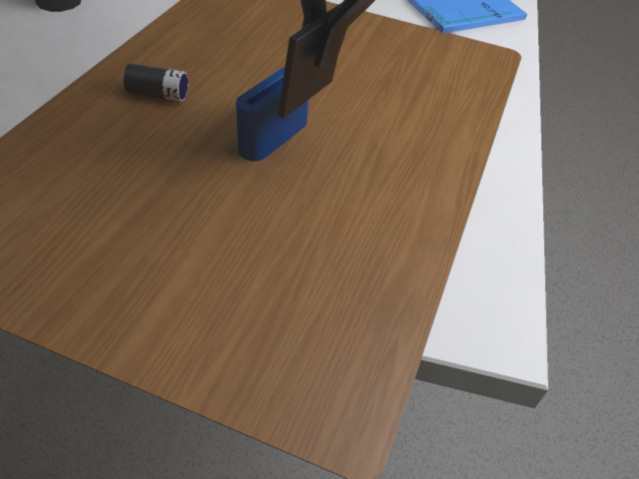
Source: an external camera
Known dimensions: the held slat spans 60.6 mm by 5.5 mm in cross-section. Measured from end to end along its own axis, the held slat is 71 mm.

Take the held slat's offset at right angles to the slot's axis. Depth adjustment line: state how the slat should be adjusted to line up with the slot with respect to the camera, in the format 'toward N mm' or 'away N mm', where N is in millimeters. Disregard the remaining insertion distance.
away 23 mm
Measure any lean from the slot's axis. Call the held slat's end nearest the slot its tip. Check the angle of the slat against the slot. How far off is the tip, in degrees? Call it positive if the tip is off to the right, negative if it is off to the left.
-5.6°
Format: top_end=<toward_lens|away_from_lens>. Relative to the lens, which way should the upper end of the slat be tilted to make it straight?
top_end=away_from_lens
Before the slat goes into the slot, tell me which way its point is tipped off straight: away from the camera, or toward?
Away
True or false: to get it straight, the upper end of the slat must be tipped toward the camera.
False
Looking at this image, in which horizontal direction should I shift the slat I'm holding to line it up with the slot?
To the left.
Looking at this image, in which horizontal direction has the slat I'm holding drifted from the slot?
To the right.
